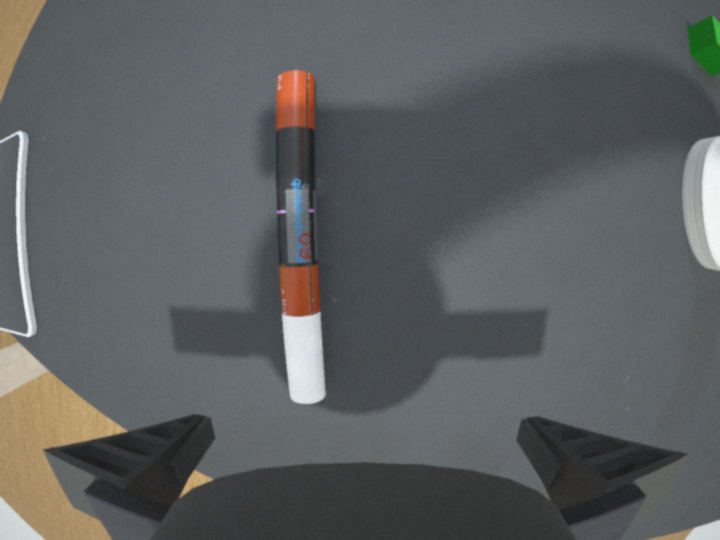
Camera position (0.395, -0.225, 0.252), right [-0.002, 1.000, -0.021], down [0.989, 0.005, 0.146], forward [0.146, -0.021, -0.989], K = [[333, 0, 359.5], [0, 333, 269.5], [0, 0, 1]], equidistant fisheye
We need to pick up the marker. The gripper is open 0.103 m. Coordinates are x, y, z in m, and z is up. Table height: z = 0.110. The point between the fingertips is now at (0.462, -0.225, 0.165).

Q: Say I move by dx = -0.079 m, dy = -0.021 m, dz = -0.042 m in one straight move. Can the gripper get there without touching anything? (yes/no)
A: yes

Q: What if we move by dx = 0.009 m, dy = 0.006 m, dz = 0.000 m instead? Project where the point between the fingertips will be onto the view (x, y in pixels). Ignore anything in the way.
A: (382, 460)

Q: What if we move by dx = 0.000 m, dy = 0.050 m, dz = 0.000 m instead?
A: (514, 430)
